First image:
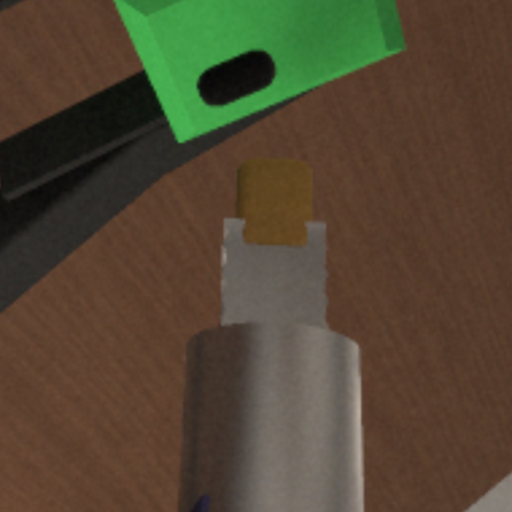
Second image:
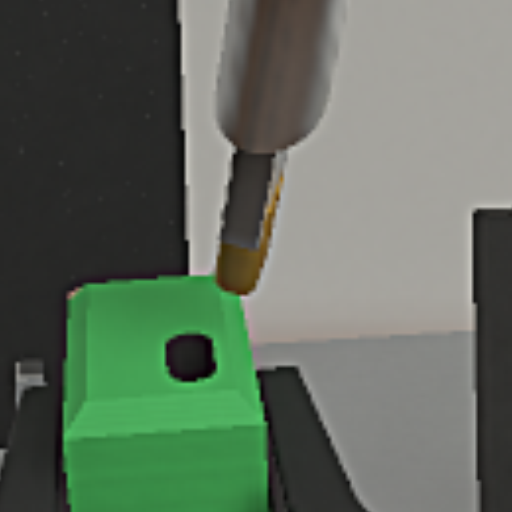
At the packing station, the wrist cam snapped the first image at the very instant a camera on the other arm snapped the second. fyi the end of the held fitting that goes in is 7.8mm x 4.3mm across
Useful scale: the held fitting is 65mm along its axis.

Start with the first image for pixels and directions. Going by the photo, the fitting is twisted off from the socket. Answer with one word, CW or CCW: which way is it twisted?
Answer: CW

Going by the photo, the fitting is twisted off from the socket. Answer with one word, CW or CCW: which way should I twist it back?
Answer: CCW

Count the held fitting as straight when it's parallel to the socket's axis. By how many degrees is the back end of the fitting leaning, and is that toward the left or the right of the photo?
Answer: 16.3°, toward the left.

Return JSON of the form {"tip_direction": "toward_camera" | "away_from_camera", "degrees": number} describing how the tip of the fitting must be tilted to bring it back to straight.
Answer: {"tip_direction": "away_from_camera", "degrees": 8.5}

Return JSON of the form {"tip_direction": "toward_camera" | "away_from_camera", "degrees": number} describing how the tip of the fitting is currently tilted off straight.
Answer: {"tip_direction": "toward_camera", "degrees": 8.5}

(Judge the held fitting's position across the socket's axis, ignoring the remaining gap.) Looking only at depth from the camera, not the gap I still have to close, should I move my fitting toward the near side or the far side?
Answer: Toward the near side.

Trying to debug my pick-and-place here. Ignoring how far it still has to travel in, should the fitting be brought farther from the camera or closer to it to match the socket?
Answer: Closer
